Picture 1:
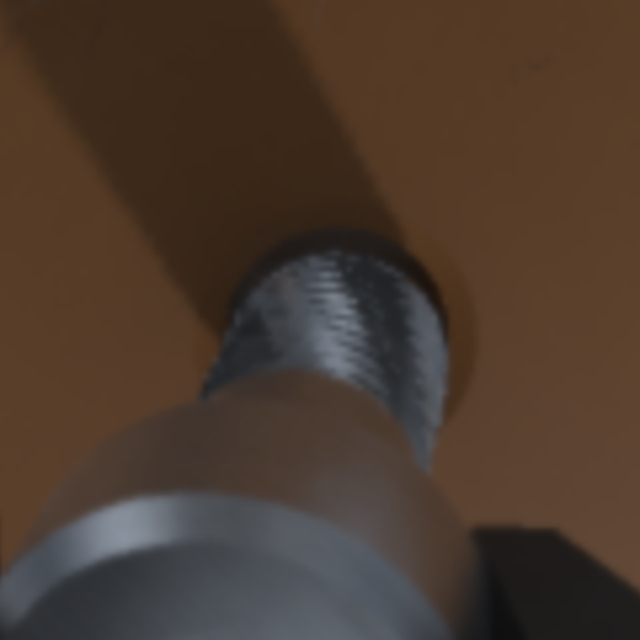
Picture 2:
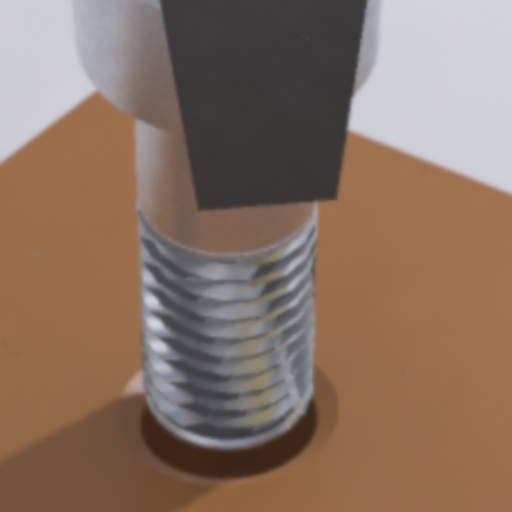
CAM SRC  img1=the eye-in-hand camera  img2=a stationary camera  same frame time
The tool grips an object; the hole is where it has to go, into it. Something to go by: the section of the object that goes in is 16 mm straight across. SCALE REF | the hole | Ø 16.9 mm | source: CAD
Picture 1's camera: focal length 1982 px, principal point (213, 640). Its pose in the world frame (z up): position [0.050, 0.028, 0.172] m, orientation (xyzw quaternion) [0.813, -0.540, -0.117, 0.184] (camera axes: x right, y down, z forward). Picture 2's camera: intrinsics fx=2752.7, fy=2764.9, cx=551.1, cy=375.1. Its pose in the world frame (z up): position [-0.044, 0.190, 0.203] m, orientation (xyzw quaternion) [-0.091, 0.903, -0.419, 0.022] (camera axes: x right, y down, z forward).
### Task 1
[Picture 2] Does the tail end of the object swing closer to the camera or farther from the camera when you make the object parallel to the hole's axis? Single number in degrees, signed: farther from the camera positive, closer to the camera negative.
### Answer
9
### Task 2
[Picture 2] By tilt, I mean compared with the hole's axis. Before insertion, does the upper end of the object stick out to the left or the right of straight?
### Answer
right
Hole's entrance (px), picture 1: (336, 344)
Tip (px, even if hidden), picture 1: (338, 355)
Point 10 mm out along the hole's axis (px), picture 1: (345, 387)
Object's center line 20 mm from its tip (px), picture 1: (307, 454)
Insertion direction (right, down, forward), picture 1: [-0.01, -0.43, 0.90]
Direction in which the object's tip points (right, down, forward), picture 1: [0.16, -0.44, 0.89]
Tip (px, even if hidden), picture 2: (227, 388)
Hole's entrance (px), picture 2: (228, 410)
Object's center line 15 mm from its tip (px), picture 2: (227, 280)
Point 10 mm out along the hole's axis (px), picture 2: (224, 328)
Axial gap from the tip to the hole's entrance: 2.7 mm
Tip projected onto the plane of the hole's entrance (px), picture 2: (228, 410)
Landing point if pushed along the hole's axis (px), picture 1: (336, 344)
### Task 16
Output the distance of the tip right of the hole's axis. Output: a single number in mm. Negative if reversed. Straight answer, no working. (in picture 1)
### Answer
0.0
